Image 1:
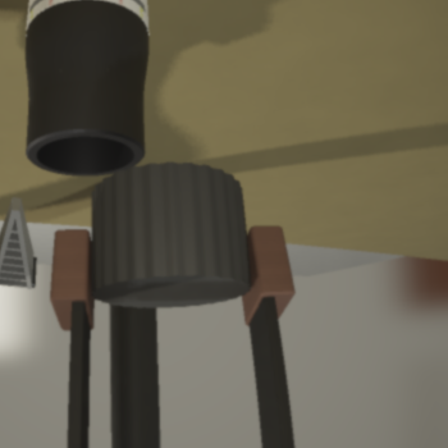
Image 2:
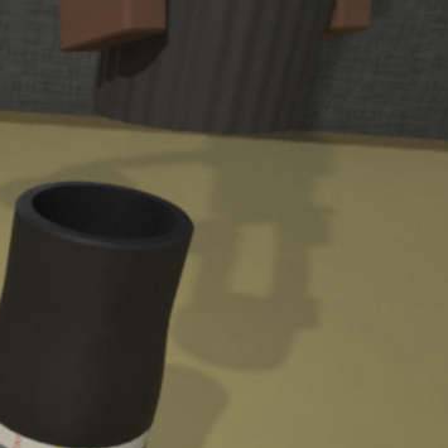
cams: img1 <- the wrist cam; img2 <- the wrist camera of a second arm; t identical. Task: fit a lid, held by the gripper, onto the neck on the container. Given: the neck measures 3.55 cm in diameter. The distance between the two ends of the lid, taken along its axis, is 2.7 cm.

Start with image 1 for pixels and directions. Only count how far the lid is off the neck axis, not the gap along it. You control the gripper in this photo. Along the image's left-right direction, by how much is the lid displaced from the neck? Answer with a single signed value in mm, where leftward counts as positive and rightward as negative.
-22.9 mm
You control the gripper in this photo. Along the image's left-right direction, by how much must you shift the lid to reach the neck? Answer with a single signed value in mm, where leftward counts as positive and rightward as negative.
+22.9 mm
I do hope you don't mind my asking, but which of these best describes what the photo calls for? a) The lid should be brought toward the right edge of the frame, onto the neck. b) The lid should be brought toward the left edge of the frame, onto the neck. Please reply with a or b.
b
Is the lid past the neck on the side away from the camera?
No
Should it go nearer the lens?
No
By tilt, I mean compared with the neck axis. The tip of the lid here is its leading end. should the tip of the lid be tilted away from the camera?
no
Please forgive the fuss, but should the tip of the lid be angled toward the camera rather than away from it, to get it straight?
Yes
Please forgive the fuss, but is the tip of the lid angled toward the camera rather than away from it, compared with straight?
No
